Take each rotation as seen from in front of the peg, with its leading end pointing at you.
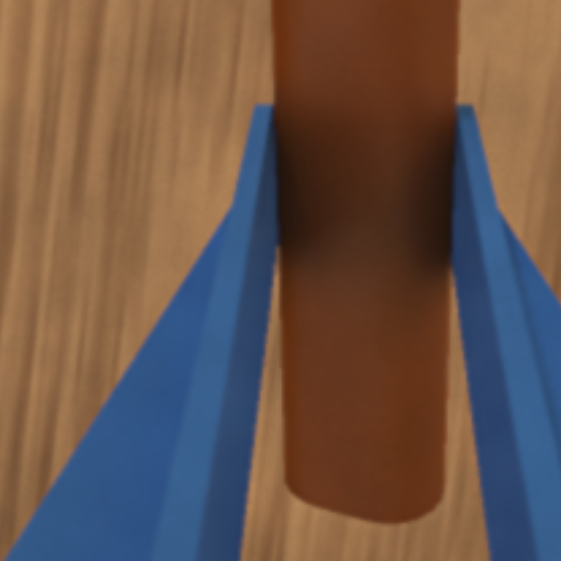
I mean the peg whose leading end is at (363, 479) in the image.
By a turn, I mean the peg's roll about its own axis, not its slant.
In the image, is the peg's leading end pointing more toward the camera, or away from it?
Away
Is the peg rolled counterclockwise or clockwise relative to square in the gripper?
Counterclockwise
